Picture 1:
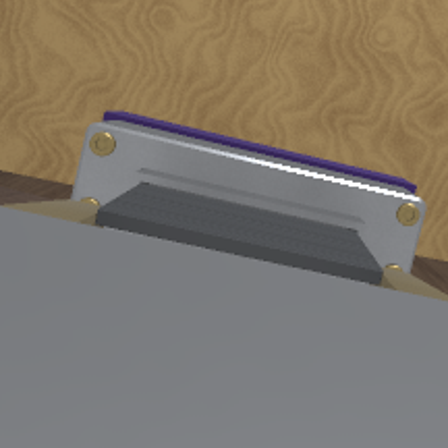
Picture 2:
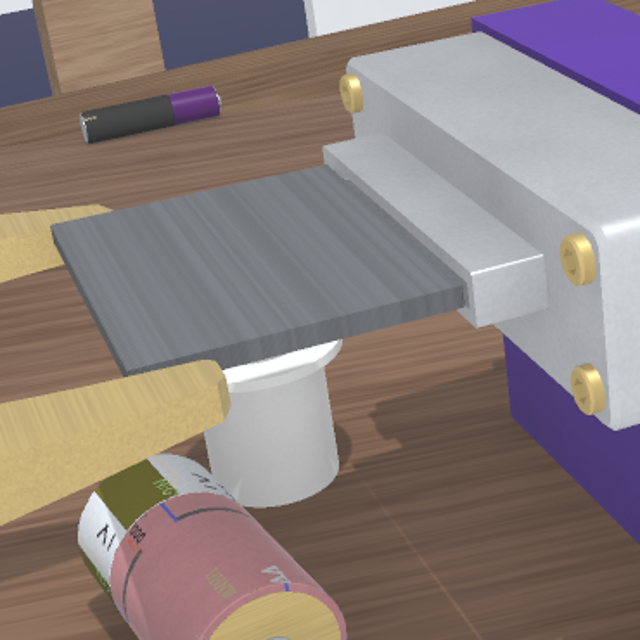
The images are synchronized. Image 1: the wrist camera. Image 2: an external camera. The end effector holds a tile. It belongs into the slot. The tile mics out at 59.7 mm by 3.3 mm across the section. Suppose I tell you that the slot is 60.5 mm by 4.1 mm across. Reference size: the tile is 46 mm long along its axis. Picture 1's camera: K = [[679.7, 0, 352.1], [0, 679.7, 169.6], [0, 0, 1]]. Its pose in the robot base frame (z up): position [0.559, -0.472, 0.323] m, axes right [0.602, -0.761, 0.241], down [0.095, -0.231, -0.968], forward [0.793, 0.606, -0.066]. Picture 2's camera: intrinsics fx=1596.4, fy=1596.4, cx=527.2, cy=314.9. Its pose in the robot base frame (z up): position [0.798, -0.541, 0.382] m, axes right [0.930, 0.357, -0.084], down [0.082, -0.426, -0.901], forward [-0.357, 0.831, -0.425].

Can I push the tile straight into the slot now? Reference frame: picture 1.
Yes. It's lined up and straight, so slide it straight in.
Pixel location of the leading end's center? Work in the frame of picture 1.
(249, 213)
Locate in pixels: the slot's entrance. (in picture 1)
(250, 213)
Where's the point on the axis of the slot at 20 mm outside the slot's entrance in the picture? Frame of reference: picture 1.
(248, 226)
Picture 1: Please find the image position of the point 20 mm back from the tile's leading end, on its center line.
(247, 226)
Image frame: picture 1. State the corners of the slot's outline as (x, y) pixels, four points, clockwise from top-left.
(140, 181), (358, 230), (354, 244), (136, 196)
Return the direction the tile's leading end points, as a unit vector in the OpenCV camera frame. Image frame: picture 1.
[-0.12, -0.09, 0.99]
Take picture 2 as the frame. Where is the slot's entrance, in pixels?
(391, 227)
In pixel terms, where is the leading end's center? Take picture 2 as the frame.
(389, 228)
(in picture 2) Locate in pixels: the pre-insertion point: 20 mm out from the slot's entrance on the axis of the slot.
(265, 258)
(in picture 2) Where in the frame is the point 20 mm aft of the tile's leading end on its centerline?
(263, 258)
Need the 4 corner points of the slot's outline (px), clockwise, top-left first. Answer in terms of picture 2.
(327, 160), (466, 282), (470, 310), (331, 183)
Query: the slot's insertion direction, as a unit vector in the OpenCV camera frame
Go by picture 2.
[0.90, -0.25, 0.35]
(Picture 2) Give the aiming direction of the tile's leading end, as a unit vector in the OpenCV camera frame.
[0.91, -0.24, 0.35]
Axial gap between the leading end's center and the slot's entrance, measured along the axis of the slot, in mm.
0.3 mm
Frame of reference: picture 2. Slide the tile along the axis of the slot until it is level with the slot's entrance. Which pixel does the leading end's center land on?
(391, 227)
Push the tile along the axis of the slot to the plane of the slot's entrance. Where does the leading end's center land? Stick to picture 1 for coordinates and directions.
(249, 213)
